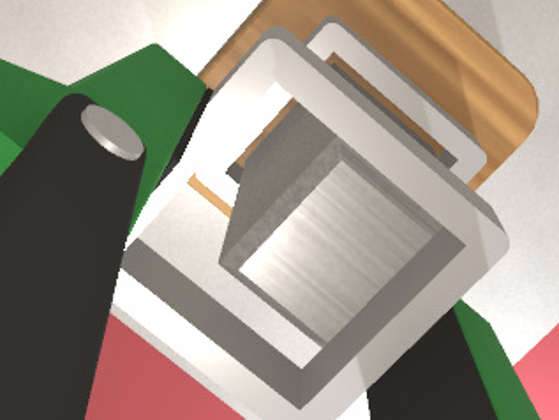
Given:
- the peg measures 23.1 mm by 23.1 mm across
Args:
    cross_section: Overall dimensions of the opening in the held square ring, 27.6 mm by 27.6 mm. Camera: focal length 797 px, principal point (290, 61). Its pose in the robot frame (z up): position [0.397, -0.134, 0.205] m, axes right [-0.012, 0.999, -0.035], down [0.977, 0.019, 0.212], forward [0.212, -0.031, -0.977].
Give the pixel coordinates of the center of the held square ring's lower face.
(290, 223)
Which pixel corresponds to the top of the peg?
(347, 264)
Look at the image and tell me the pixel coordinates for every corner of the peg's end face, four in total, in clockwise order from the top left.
(341, 160), (458, 259), (353, 363), (238, 270)
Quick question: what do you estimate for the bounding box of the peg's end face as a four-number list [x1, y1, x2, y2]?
[238, 160, 458, 363]
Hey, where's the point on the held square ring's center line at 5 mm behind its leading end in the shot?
(289, 241)
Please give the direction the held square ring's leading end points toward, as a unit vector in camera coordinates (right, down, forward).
[0.03, -0.21, 0.98]
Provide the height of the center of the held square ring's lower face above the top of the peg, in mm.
1.0 mm
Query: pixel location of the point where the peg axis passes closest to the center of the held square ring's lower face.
(348, 268)
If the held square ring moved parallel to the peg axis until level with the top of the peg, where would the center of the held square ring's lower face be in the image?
(291, 220)
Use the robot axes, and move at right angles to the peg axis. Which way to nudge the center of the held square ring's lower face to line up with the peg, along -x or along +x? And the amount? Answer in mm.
+x, 5.7 mm
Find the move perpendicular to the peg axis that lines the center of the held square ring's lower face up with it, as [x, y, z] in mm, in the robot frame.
[5.7, 7.0, 0.0]
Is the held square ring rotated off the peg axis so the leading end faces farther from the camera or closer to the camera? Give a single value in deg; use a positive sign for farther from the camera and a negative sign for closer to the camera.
0
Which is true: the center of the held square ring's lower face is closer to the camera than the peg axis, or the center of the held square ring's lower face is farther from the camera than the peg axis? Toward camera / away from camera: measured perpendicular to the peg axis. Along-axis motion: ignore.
Closer
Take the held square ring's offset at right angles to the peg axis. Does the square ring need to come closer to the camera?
No.
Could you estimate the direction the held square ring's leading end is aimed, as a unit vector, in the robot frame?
[0.00, 0.00, -1.00]
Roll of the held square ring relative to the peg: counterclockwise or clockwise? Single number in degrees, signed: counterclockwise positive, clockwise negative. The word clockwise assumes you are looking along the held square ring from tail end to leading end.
0
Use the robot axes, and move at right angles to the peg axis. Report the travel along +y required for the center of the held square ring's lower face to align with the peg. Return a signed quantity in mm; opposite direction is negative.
7.0
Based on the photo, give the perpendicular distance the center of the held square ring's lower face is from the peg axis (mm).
9.0 mm
